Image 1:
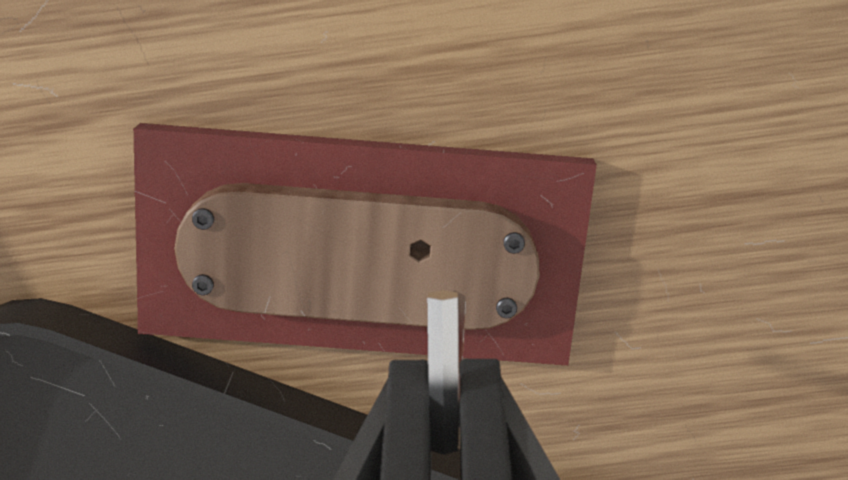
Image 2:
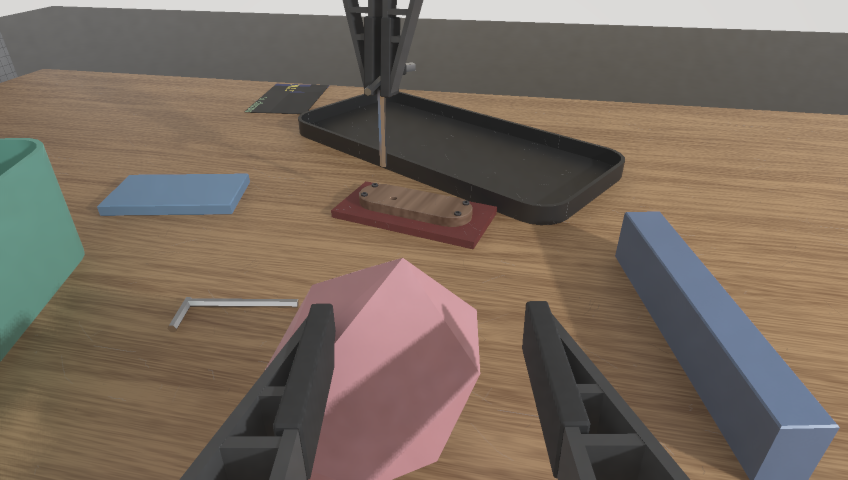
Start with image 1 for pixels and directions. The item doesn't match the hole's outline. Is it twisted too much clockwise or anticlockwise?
anticlockwise
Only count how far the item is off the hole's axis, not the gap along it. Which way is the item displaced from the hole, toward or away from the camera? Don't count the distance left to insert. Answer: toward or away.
away
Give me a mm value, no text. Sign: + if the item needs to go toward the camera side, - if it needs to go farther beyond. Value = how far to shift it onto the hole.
2.1
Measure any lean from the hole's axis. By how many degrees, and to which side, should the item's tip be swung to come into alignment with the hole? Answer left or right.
2.5 degrees, left
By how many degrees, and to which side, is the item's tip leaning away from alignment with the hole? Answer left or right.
2.5 degrees, right
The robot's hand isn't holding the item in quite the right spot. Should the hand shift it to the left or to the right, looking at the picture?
It should shift it to the left.
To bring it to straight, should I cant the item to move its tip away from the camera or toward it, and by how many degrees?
Tip toward the camera, 4.9°
